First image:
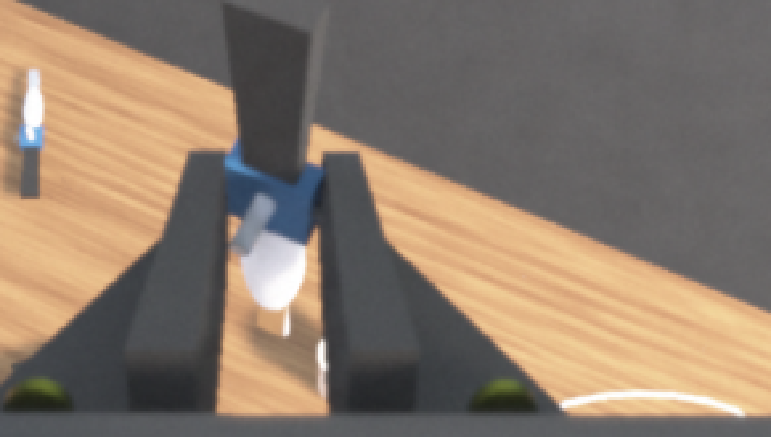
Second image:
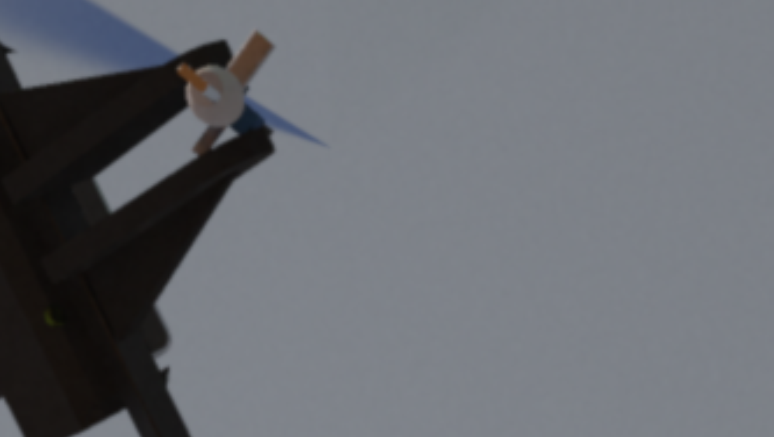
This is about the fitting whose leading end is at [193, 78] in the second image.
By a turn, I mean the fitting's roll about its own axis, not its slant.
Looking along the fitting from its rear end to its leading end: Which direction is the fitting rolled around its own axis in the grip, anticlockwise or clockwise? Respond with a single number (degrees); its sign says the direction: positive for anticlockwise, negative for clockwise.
-25

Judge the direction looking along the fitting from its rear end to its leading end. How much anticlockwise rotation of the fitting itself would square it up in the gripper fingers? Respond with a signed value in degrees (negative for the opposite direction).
25

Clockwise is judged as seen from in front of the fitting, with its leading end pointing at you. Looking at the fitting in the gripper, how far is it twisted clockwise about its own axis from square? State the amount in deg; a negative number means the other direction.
-25
